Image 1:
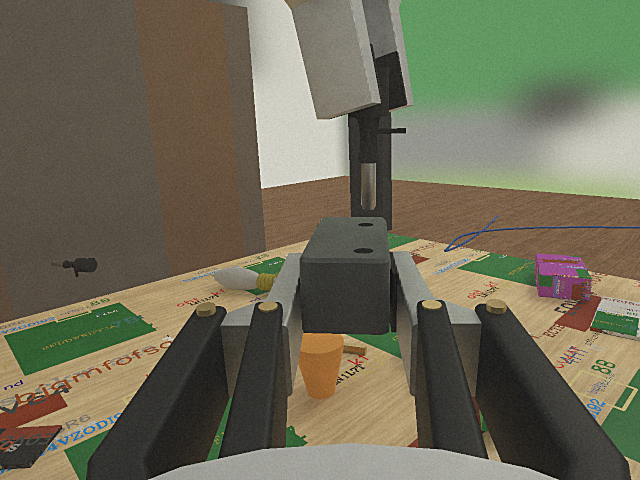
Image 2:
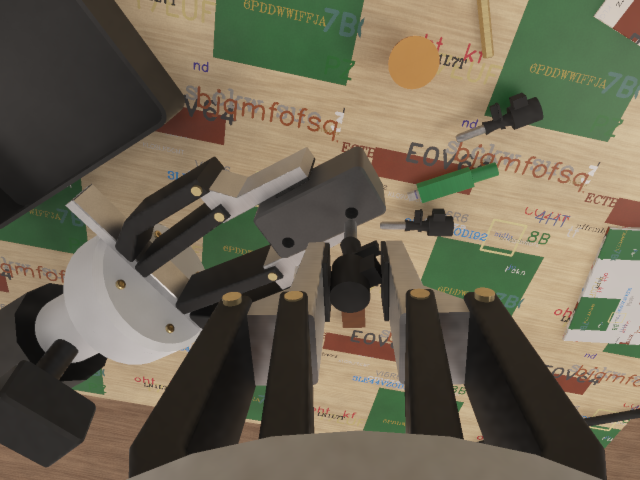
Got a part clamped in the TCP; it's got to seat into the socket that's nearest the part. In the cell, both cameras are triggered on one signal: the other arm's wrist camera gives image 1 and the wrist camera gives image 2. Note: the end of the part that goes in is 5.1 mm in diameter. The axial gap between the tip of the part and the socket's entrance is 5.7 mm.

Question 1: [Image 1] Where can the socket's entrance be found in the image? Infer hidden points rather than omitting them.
x=365, y=224
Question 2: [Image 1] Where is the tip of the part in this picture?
x=368, y=209
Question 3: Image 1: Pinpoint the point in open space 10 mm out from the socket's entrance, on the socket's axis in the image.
x=365, y=196
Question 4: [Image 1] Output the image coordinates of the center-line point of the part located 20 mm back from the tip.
x=368, y=149
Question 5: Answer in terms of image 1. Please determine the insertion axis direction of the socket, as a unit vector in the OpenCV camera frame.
[0.02, 0.97, 0.24]
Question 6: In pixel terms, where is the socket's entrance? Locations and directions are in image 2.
x=351, y=213
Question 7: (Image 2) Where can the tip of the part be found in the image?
x=350, y=223
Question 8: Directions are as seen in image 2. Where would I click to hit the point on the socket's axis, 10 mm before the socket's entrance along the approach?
x=351, y=226
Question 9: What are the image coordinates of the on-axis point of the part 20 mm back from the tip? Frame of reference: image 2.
x=350, y=251
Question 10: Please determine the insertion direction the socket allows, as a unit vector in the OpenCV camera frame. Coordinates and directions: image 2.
[0.04, -0.54, 0.84]
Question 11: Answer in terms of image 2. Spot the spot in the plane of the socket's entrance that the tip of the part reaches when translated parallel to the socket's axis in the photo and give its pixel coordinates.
x=350, y=215
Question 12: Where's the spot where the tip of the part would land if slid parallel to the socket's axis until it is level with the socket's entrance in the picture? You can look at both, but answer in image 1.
x=368, y=225
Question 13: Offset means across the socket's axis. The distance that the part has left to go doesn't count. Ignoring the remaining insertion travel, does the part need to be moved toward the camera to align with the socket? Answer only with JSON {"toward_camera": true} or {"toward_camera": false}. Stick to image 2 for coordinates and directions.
{"toward_camera": true}
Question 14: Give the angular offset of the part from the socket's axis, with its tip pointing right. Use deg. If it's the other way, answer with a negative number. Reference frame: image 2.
0
